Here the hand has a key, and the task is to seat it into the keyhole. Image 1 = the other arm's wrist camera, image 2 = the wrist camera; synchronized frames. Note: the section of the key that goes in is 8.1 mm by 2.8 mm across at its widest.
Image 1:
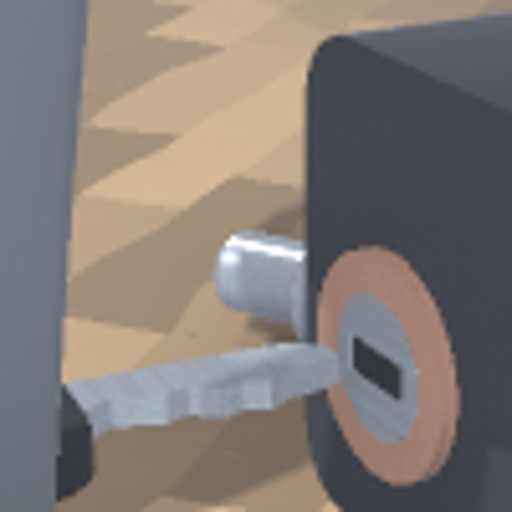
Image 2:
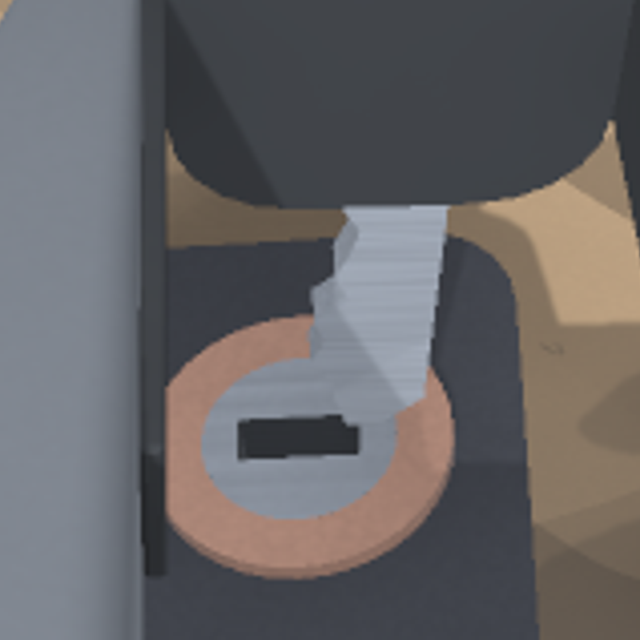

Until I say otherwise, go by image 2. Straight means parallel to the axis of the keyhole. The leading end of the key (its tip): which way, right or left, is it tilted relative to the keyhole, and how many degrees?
Left, 8.1°
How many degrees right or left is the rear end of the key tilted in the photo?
8.1° right.
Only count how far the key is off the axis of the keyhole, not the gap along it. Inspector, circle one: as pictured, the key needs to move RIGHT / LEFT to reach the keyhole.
Left
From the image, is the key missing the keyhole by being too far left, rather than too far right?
No
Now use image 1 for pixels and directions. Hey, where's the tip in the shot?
(334, 364)
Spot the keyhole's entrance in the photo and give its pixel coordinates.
(376, 368)
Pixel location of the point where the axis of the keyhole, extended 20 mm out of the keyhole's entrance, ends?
(178, 415)
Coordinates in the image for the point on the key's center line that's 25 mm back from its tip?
(71, 414)
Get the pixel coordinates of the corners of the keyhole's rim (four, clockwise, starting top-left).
(352, 333), (402, 368), (402, 404), (352, 368)
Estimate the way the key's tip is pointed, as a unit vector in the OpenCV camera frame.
[0.90, -0.18, 0.38]
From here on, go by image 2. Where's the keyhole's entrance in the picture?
(299, 437)
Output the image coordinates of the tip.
(362, 407)
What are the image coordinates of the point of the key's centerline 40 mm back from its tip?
(397, 14)
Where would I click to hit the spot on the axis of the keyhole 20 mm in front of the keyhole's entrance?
(266, 274)
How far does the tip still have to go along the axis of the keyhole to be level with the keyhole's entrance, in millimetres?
1.8 mm
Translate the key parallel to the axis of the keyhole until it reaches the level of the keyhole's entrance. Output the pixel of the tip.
(364, 420)
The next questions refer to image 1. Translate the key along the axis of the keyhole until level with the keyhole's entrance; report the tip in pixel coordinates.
(350, 360)
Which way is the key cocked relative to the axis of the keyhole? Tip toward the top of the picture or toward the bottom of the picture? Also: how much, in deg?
Down, 2.3 degrees
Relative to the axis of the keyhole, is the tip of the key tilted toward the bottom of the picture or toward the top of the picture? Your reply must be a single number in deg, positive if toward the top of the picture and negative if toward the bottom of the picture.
-2.3
